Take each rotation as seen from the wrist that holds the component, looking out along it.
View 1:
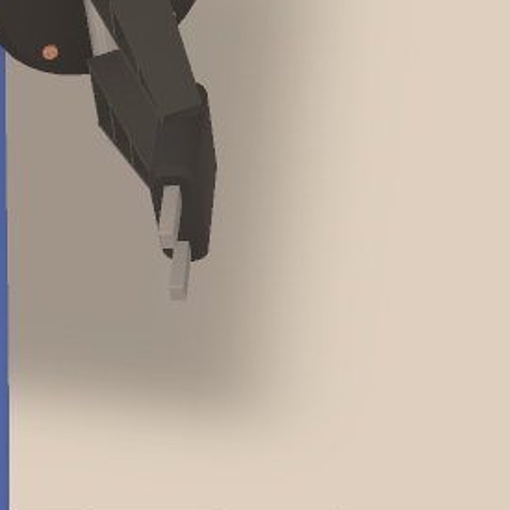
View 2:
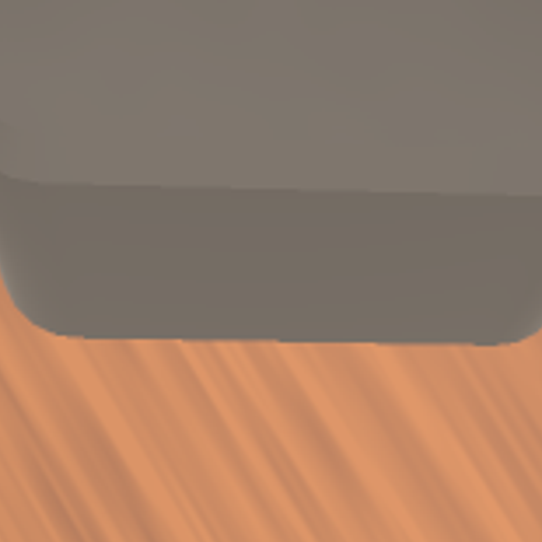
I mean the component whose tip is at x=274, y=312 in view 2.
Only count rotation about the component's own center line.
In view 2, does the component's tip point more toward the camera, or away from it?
Away
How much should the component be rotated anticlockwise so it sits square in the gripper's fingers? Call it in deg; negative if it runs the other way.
4
